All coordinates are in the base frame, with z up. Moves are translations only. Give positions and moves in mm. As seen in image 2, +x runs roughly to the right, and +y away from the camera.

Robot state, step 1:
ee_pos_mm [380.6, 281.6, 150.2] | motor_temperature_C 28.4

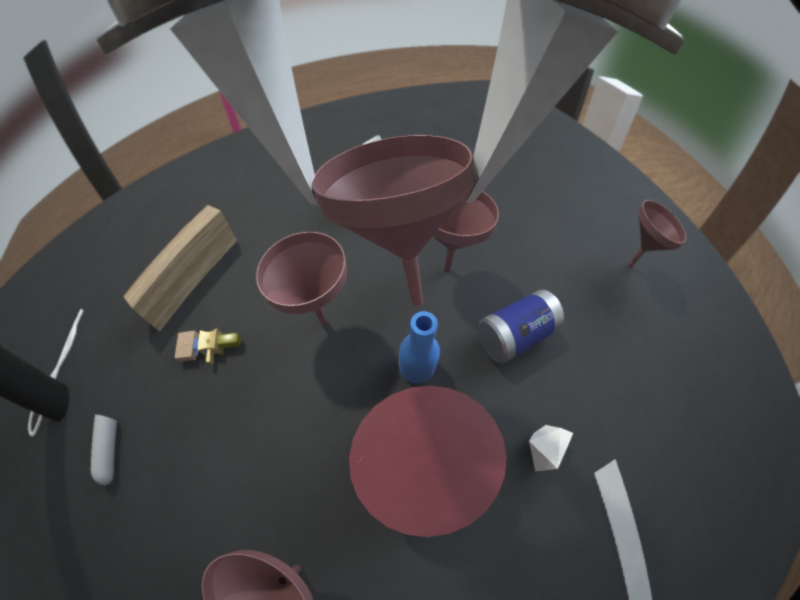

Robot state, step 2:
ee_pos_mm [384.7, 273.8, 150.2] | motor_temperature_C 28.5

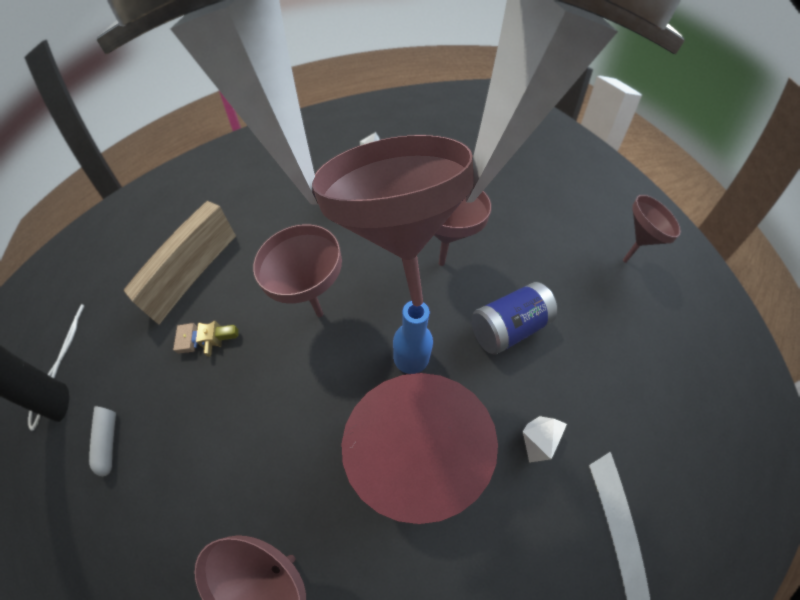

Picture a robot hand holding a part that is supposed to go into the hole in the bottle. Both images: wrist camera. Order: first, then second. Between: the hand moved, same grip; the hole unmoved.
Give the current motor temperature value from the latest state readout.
28.5 C
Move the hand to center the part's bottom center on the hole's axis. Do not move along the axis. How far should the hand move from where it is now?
[0.1, 3.4, 0.0]
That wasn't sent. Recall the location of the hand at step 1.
[380.6, 281.6, 150.2]
